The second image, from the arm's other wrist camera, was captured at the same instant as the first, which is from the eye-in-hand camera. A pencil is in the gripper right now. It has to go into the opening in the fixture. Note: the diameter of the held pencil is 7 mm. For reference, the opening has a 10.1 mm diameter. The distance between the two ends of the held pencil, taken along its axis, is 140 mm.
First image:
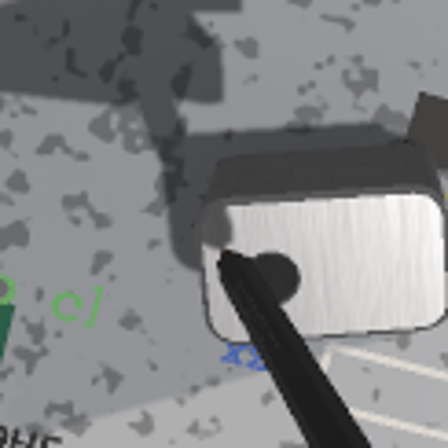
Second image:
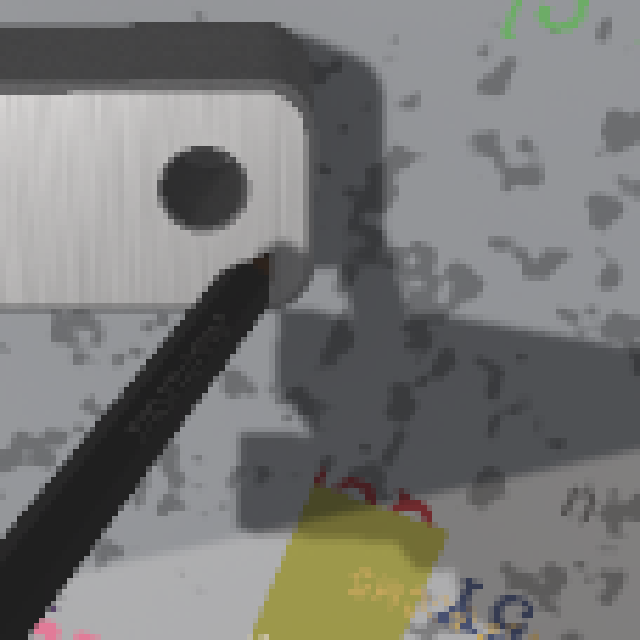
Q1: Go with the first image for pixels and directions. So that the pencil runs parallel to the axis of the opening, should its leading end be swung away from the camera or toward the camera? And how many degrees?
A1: Toward, 5°
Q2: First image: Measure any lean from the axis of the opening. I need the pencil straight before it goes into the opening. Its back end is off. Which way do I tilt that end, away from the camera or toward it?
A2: Away from the camera.
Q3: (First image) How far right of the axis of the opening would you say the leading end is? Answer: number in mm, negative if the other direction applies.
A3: -10
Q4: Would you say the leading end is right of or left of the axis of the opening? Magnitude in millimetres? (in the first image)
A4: Left, 10 mm
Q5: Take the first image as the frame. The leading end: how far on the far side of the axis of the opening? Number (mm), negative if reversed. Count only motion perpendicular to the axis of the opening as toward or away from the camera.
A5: -5
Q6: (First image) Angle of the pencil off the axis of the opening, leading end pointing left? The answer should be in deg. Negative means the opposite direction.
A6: 13
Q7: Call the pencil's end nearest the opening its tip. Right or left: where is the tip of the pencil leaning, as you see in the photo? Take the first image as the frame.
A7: left
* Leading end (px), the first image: (223, 250)
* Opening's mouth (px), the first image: (271, 279)
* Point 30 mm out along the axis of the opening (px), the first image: (262, 334)
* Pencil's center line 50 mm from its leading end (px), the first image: (272, 333)
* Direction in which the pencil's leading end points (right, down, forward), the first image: [-0.34, -0.24, 0.91]
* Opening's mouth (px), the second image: (203, 189)
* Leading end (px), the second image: (271, 254)
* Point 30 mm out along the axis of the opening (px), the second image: (195, 263)
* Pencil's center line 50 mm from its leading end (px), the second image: (155, 404)
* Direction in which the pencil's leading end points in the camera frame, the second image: [0.35, -0.31, 0.88]
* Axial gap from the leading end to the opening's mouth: 3 mm
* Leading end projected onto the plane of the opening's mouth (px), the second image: (270, 247)
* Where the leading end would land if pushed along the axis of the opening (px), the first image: (224, 245)
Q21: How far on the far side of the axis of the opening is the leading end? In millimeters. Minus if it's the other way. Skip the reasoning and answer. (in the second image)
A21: 7
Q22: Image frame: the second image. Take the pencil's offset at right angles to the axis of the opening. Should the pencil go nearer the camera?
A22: Yes
